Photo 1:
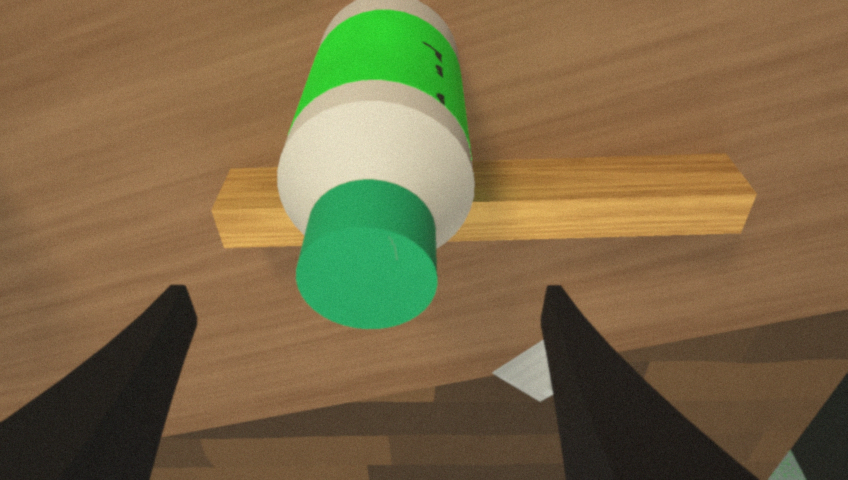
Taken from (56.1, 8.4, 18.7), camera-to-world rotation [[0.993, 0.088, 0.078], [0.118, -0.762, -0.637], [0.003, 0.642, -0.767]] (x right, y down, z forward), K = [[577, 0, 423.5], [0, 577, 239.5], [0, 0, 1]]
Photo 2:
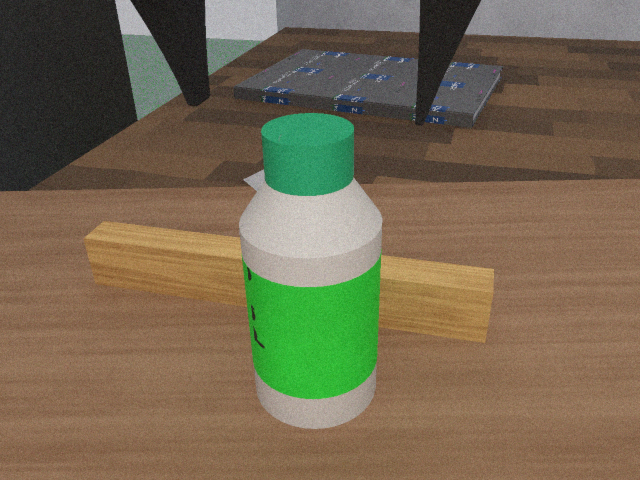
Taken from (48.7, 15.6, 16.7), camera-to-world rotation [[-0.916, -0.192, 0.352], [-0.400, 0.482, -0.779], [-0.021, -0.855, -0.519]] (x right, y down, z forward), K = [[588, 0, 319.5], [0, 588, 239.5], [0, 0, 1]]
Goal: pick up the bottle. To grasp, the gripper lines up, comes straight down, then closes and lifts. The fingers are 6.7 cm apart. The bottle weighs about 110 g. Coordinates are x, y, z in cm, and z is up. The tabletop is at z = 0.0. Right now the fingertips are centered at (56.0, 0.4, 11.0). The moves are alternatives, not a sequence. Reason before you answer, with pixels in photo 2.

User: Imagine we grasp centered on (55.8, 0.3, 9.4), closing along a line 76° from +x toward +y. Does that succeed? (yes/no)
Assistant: Open fingertips: (237, 201) and (374, 128)
Their height above the table: 9.4 cm
Way in: clear.
The fingers overlap it by 1.0 cm from their tips.
Width at the pads: 2.7 cm
Once gripped, the pads press on it head-on.
Weight: about 110 g
Center of mass: (312, 288), 0.2 cm horizontally from the middle of where it's gripped
The pads can hold that.
Answer: yes

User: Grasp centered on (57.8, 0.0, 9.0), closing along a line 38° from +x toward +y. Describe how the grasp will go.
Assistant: Open fingertips: (159, 170) and (360, 146)
Their height above the table: 9.0 cm
Way in: clear.
The fingers overlap it by 1.4 cm from their tips.
They only catch its edge, so the first finger pushes it aside.
Answer: A finger catches its edge, and pushes it aside.
